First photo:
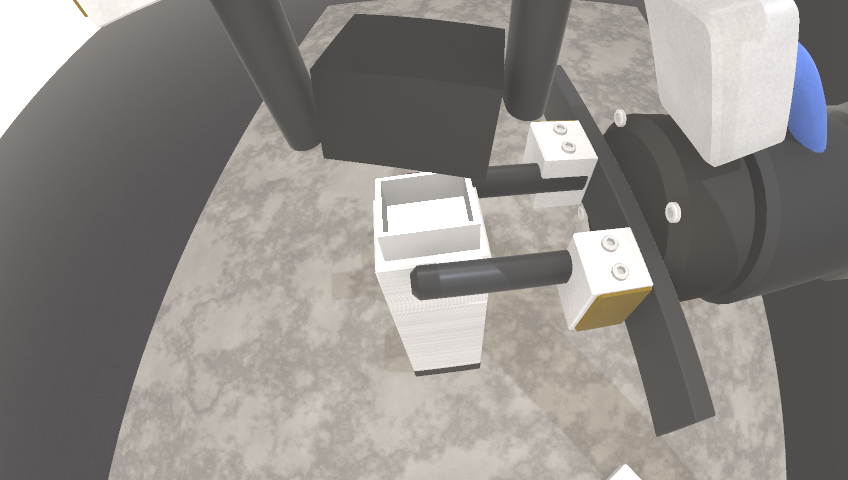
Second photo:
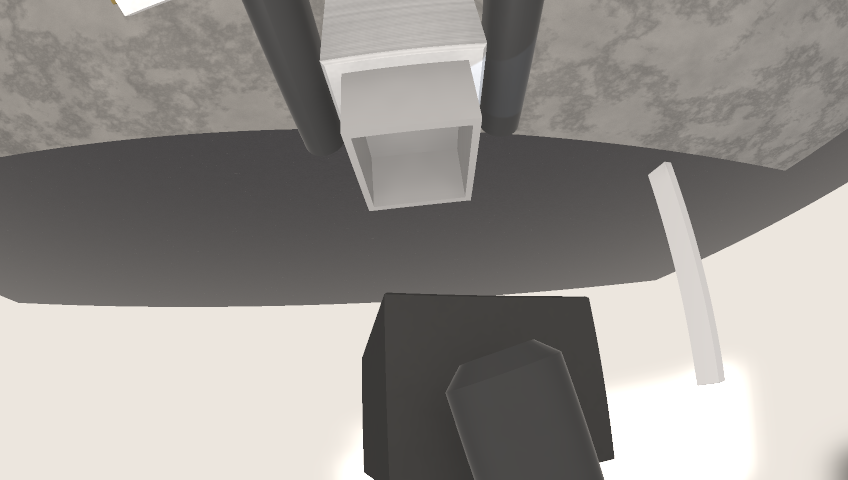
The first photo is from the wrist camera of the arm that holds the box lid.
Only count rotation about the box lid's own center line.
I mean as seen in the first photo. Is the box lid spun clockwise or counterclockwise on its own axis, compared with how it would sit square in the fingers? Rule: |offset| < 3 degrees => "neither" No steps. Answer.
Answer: clockwise

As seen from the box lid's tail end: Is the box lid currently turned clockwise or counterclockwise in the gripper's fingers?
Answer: clockwise

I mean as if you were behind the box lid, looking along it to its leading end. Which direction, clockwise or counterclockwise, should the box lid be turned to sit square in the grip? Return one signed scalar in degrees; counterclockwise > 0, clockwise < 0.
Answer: 15
